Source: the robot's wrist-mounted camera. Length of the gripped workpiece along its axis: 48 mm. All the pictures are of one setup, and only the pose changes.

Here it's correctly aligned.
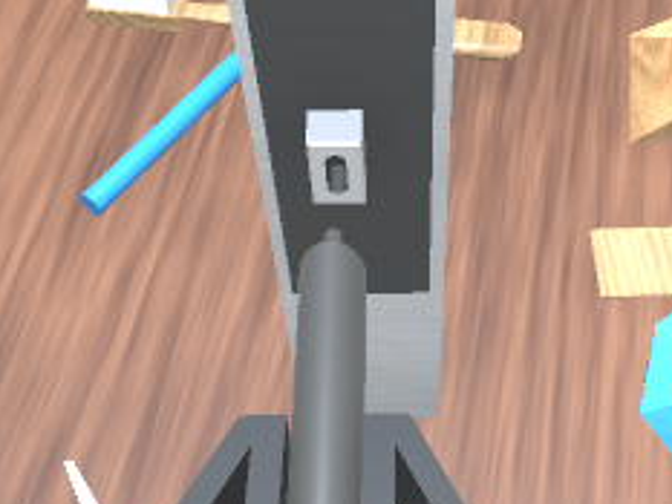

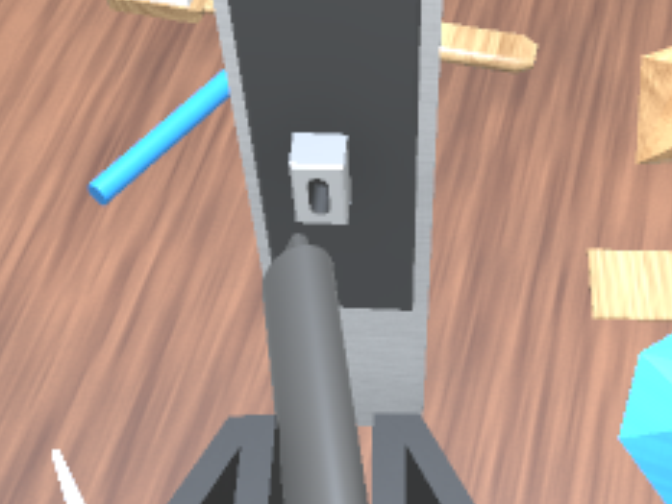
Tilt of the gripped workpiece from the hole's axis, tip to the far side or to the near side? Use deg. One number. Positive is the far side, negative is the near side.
4
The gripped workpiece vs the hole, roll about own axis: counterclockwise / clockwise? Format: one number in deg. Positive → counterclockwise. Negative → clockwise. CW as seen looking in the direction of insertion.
-25
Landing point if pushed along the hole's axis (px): (302, 181)
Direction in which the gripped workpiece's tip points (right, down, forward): [-0.15, -0.87, 0.48]

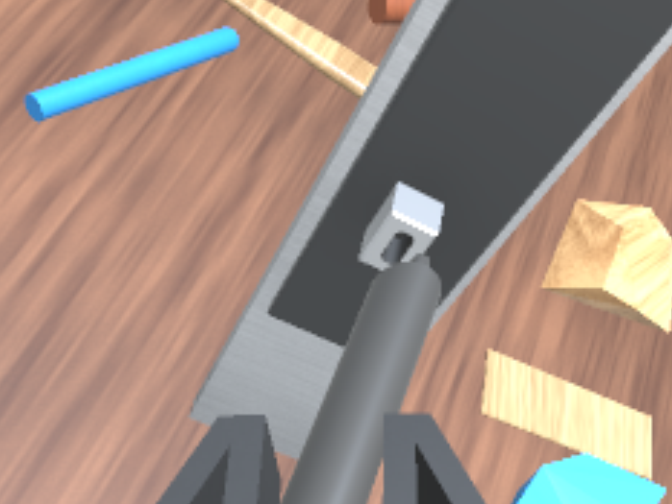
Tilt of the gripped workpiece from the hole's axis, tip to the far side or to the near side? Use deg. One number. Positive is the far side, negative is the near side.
2
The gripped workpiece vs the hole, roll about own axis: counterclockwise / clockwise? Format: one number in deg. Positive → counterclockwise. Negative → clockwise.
-5
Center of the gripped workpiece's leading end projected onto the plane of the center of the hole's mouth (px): (423, 224)
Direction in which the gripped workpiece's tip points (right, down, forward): [0.26, -0.80, 0.55]

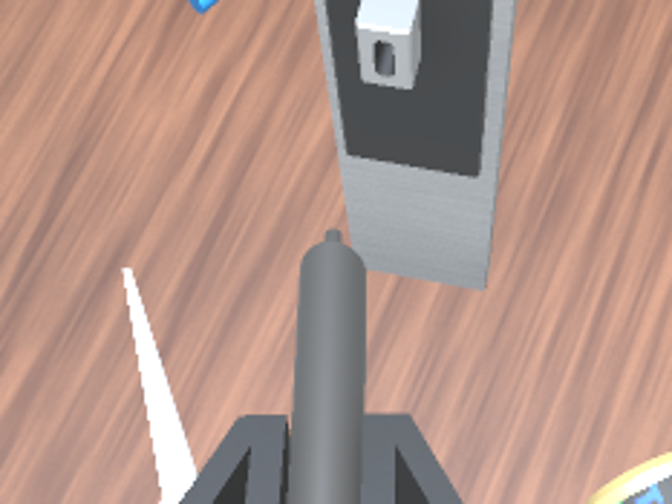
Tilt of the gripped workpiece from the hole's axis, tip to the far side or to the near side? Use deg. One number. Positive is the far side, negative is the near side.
14
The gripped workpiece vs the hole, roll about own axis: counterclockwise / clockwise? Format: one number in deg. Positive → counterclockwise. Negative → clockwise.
0
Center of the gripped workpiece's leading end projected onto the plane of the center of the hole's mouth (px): (382, 69)
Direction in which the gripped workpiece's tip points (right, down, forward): [-0.01, -0.88, 0.47]

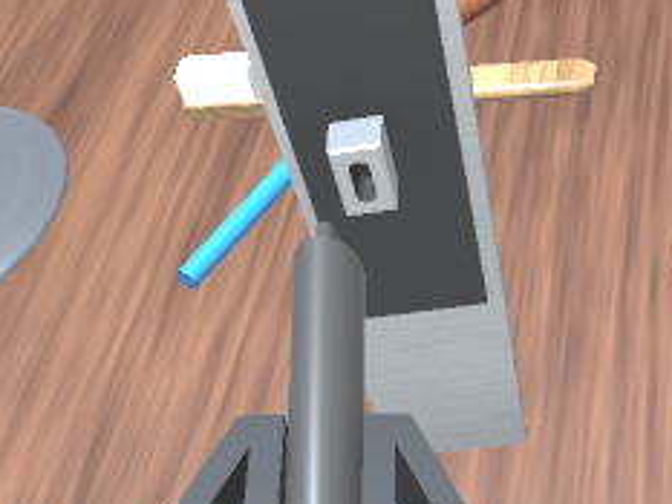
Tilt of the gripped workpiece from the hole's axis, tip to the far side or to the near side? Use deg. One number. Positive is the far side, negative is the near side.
-9
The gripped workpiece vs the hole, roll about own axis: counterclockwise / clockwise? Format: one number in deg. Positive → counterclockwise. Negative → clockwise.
2
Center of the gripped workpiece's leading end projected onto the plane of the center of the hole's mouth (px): (334, 174)
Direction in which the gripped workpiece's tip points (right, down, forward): [-0.02, -0.91, 0.41]

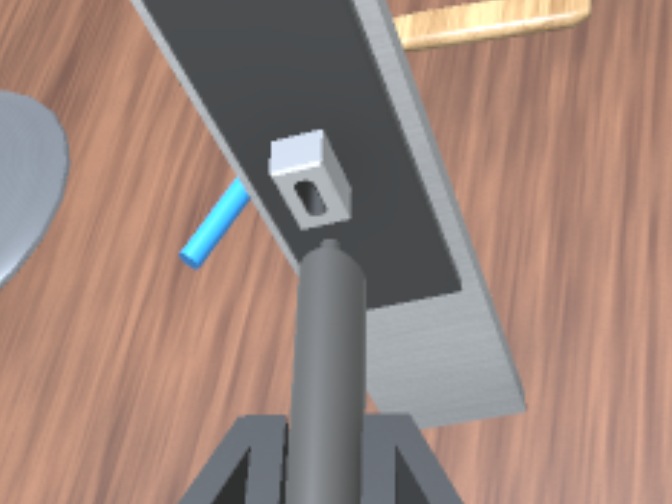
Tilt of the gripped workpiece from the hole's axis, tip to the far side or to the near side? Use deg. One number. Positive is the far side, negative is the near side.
4
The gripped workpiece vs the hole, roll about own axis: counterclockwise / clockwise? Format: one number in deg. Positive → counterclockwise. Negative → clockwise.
-7
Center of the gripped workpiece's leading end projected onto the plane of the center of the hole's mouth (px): (335, 202)
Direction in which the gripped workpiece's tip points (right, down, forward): [-0.01, -0.85, 0.52]
